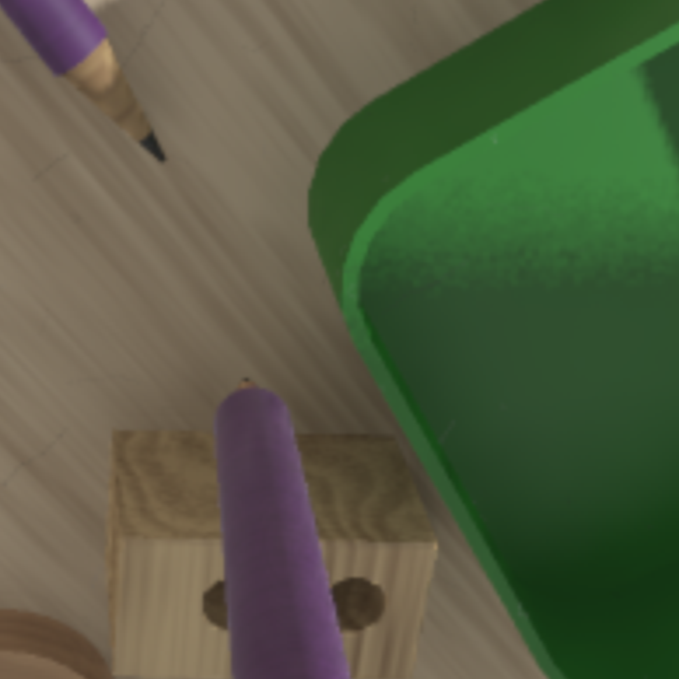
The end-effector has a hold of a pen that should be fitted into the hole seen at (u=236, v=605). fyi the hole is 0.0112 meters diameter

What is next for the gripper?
Tilt the pen's back end 12° away from the camera, pivoting on its leading end. Move the pen 8.9 mm left and 41.7 mm away from the camera. Then guide it straight in.
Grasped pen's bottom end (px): (245, 381)
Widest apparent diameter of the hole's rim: 67 px
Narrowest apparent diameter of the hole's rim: 54 px
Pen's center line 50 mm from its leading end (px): (262, 493)
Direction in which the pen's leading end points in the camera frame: [0.02, -0.37, 0.93]
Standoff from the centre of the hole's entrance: 1.8 mm
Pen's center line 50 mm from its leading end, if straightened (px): (291, 563)
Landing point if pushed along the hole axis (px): (244, 375)
